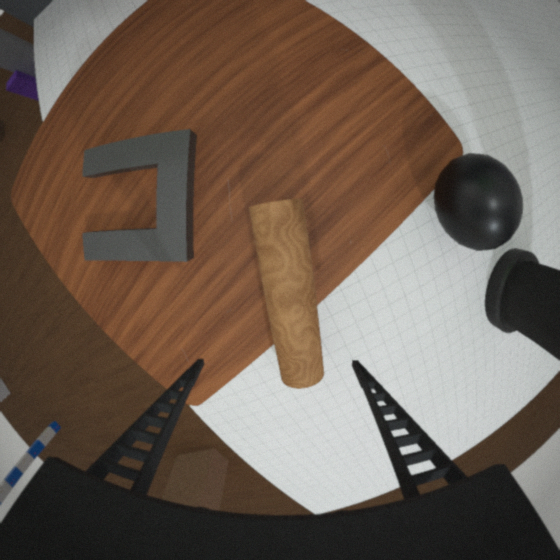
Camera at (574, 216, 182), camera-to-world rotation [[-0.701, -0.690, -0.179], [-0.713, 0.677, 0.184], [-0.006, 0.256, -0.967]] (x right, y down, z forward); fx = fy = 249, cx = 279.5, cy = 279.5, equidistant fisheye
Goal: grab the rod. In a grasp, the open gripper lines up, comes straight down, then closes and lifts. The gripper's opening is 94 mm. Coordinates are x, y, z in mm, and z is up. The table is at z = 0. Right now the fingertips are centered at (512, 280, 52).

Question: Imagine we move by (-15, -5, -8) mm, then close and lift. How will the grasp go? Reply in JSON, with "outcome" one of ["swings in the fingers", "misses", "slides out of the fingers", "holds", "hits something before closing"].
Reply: {"outcome": "misses"}

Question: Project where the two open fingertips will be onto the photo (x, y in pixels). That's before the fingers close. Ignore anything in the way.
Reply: (229, 365) and (367, 363)

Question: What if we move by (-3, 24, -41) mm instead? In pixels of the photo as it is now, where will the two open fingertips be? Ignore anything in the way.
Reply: (203, 353) and (318, 355)

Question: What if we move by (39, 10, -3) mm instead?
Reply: (152, 328) and (298, 333)

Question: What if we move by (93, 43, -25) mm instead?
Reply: (100, 293) and (206, 296)

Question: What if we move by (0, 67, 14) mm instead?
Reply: (150, 416) and (277, 430)

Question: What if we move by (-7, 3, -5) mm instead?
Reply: (211, 367) and (352, 367)

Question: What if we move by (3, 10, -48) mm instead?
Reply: (210, 334) and (325, 336)
